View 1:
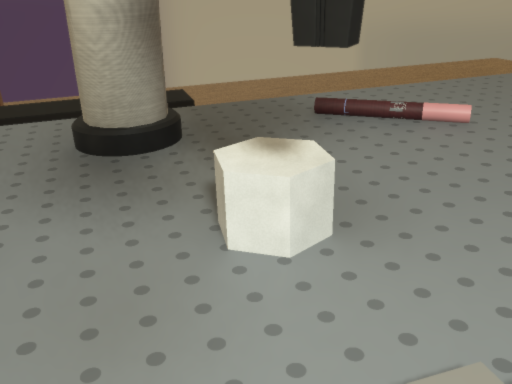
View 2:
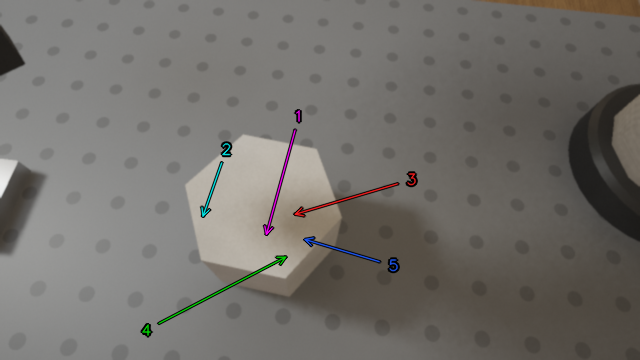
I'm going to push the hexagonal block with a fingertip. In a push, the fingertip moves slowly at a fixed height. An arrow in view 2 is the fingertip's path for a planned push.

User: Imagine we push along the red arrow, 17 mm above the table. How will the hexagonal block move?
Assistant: It slides along with almost no turn.
